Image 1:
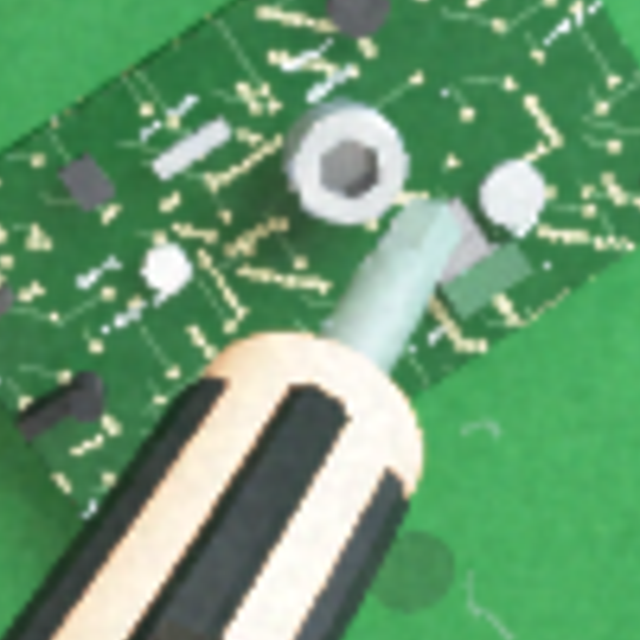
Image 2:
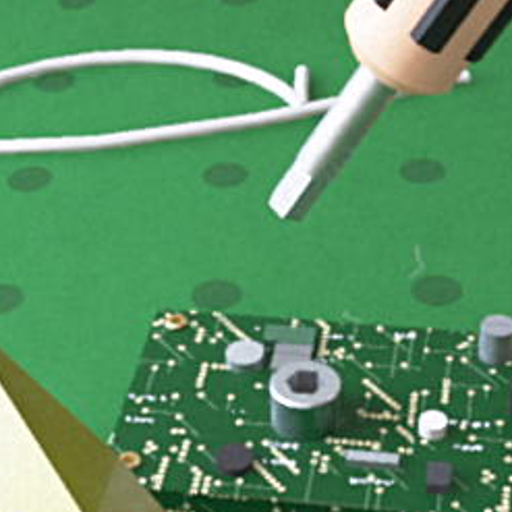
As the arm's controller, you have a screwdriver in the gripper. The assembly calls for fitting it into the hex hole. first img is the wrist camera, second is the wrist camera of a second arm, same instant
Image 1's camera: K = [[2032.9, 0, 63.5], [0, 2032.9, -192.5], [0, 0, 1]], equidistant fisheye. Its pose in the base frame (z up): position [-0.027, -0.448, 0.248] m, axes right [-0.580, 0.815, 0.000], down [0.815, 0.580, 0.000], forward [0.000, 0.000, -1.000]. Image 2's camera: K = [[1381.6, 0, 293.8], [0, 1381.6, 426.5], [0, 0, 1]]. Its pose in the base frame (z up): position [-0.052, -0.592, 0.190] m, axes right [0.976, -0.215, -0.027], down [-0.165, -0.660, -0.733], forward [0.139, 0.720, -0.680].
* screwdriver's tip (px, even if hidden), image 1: (427, 225)
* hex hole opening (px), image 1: (350, 169)
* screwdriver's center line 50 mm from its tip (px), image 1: (244, 535)
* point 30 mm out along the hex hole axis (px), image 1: (390, 221)
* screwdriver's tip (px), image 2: (285, 209)
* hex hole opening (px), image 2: (305, 382)
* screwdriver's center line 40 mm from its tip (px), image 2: (415, 28)
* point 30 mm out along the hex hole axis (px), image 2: (301, 253)
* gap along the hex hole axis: 39.0 mm
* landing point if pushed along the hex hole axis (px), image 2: (292, 380)
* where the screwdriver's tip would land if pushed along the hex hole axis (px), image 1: (368, 157)
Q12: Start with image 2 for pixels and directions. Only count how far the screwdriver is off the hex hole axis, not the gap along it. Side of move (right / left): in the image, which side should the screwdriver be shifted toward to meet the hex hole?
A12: Right
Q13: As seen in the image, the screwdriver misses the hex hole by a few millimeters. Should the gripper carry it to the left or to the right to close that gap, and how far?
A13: To the right, 2.5 mm
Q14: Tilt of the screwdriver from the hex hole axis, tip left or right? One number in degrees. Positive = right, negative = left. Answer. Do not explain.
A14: -32
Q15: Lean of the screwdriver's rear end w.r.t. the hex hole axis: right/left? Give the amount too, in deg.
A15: right, 32°
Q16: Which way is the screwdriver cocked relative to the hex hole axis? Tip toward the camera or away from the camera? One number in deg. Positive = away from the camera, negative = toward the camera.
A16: 4
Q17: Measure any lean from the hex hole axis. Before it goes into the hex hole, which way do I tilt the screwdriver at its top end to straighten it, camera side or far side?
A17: Far side
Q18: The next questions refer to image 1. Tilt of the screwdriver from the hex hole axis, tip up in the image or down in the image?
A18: up
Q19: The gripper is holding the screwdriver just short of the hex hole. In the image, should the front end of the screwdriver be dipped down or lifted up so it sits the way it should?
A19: down
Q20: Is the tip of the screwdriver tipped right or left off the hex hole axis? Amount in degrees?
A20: right, 25°
